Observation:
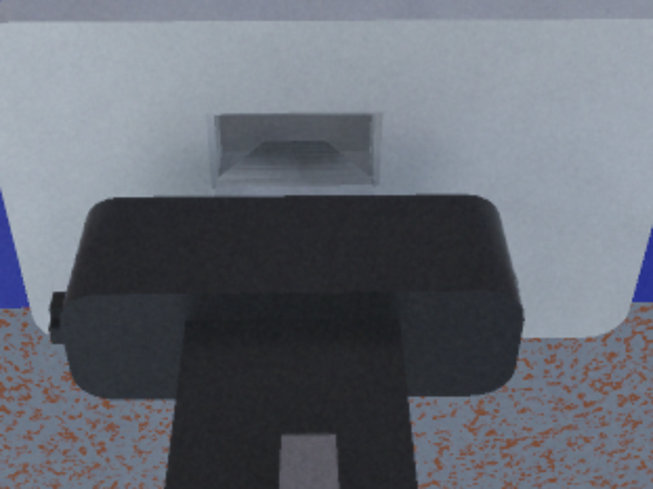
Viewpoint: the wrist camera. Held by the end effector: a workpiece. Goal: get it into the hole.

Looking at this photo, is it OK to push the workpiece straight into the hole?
Yes. It's lined up and straight, so slide it straight in.

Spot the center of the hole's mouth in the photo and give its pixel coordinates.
(295, 151)

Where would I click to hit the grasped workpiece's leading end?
(295, 152)

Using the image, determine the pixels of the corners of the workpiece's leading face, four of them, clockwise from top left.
(264, 141), (325, 140), (325, 162), (264, 163)

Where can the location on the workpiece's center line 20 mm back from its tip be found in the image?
(294, 250)

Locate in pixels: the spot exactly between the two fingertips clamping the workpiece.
(308, 486)

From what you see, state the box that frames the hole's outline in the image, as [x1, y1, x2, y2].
[213, 118, 375, 183]

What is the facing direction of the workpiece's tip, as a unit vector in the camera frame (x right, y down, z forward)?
[-0.02, -0.59, 0.81]

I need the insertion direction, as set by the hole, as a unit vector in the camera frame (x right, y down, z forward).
[-0.02, -0.59, 0.81]

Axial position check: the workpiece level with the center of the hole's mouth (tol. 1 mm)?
yes

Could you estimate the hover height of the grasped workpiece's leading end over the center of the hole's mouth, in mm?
0.2

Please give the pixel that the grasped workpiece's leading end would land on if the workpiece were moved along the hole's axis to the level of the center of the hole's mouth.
(295, 151)

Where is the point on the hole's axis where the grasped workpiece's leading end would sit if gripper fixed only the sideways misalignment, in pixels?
(295, 152)

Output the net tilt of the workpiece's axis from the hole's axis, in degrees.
0.0
